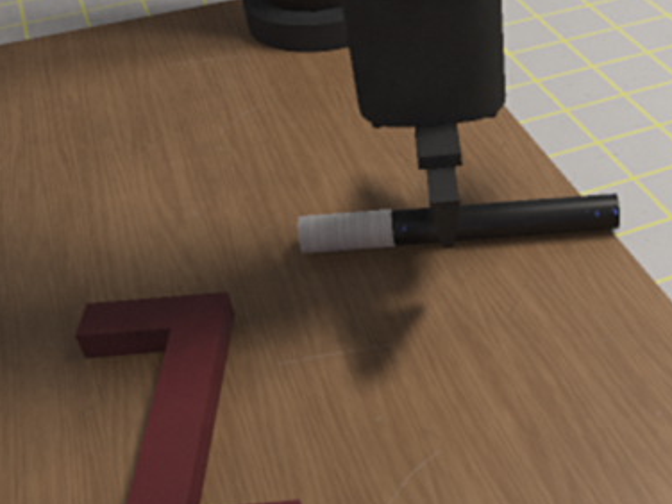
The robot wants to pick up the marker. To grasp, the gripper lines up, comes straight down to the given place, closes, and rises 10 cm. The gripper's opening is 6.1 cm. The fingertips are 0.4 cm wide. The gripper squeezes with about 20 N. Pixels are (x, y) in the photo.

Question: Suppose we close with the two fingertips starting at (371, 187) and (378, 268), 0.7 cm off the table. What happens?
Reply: It's held firmly, and lifts cleanly.
